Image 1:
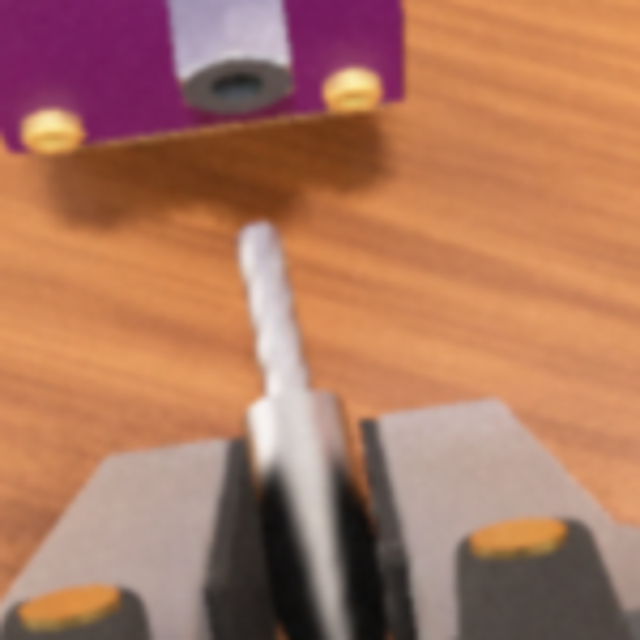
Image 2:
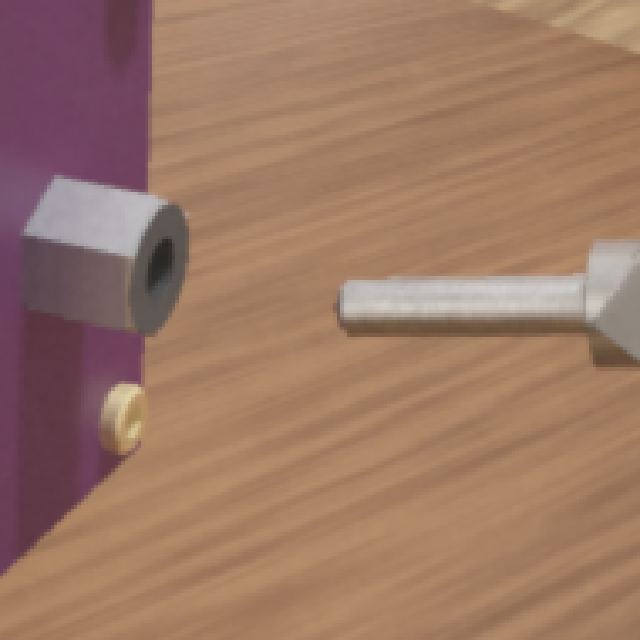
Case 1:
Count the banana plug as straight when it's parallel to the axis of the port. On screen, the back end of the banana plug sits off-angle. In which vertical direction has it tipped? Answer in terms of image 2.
Up
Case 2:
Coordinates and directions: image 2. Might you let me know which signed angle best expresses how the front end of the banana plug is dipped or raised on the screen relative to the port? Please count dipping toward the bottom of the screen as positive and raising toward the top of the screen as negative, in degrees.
+12°
